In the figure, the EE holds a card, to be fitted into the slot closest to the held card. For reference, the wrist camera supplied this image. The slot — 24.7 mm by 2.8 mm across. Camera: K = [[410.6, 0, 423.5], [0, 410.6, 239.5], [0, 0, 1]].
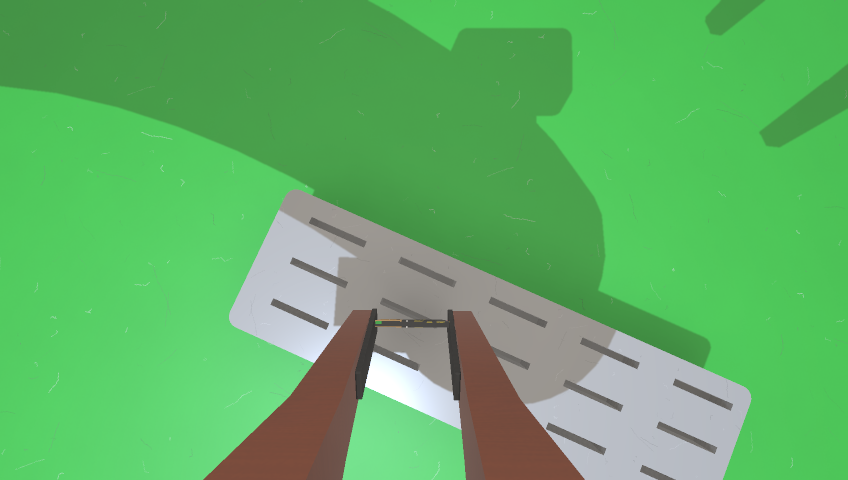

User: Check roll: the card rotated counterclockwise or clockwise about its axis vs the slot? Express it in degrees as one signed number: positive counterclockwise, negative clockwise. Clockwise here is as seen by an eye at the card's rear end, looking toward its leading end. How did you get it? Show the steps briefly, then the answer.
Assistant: Across its leading end, its midline runs from (381, 321) to (441, 322)
Matched to the slot, that would run from (384, 309) to (439, 334)
So it's rolled about 23° counterclockwise
Final answer: +23
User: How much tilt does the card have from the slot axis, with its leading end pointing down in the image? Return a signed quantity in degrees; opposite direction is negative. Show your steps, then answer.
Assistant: Leading end at (411, 322)
30 mm back along its center line: (412, 323)
If it were straight, that would be at (409, 332)
The difference has a component of 8.8 px up in the image
At about 3.12 px/mm, that's 8.8 / 3.12 = 2.8 mm
Its rear end leans asin(2.8 / 30) = 5° that way, so its leading end points down in the image
Final answer: +5
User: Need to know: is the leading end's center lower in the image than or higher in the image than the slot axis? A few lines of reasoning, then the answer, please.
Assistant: Leading end at (411, 322), slot at (409, 313)
Gap along the axis ≈ 1.4 mm
Pushed straight in, it lands at (411, 321)
Its miss has a component of 8.4 px down in the image
Scale that way ≈ 2.52 px/mm
Offset = 8.4 / 2.52 = 3.3 mm
Final answer: lower
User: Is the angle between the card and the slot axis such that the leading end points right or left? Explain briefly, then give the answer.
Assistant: Leading end at (411, 322)
30 mm back along its center line: (412, 323)
If it were straight, that would be at (409, 332)
The difference has a component of 2.5 px right
At about 3.08 px/mm, that's 2.5 / 3.08 = 0.8 mm
Its rear end leans asin(0.8 / 30) = 2° that way, so its leading end points left
Final answer: left
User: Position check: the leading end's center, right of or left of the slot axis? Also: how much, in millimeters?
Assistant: 1.0 mm right
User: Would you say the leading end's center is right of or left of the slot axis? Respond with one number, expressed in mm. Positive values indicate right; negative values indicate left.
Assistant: +1.0
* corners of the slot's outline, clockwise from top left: (382, 297), (438, 322), (435, 329), (379, 303)
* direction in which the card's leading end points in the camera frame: [-0.04, 0.18, 0.98]
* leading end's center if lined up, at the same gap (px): (409, 313)
